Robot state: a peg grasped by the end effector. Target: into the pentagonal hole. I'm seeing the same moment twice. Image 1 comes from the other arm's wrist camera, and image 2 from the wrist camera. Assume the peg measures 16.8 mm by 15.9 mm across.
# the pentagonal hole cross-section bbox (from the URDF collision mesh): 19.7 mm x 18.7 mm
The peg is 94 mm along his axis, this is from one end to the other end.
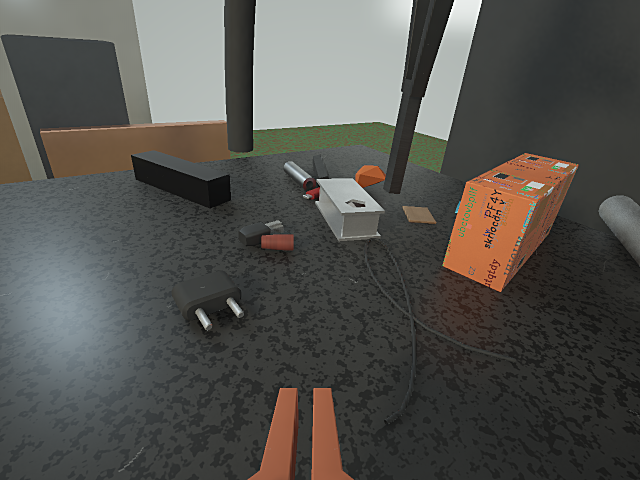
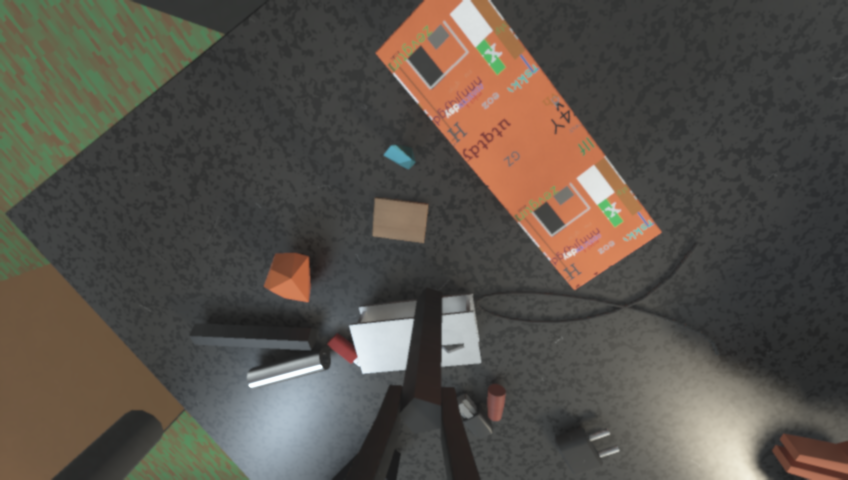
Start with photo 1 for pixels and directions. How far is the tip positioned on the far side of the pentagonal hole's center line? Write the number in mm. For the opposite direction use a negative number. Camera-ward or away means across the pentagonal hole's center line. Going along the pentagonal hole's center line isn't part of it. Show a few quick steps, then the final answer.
Photo 1: tip at (392, 190), pentagonal hole at (356, 203)
Photo 2: tip at (430, 299), pentagonal hole at (450, 341)
Let g be the gap along the axis, d the offset away from photo 1's camera, and s the offset to the right in photo 1
s ≈ 30.4 mm
In photo 1 it looks 15.6 mm out along the axis: 0.93 g + 0.38 d - 0.02 s = 15.6
In photo 2 it looks -13.2 mm across the axis (right is positive): -0.96 d + 0.26 s = -13.2
Solving: g = 8.4 mm, d = 22.0 mm
=> 22.0

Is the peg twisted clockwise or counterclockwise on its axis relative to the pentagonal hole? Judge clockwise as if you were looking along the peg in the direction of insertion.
Clockwise

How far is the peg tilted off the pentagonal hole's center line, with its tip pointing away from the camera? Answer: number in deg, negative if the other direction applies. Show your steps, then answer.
If it were straight, the peg would be seen about 71° from end-on
It's seen about 69° from end-on
Its rear end leans 71 - 69 = 2° closer to the camera, so its tip points farther from the camera
=> 2

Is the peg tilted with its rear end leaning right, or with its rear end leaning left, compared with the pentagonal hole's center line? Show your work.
Tip at (392, 190)
50 mm back along its center line: (404, 136)
If it were straight, that would be at (402, 135)
The difference has a component of 2.0 px right
At about 1.19 px/mm, that's 2.0 / 1.19 = 1.7 mm
Its rear end leans asin(1.7 / 50) = 2° that way, so its tip points left
=> Right
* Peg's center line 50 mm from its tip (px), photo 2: (427, 346)
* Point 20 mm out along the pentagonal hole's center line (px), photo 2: (450, 360)
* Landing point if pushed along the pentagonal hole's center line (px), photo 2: (431, 293)
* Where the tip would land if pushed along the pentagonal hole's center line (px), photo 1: (390, 199)

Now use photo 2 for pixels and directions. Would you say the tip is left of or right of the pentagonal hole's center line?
Left

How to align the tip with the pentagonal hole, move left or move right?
Right
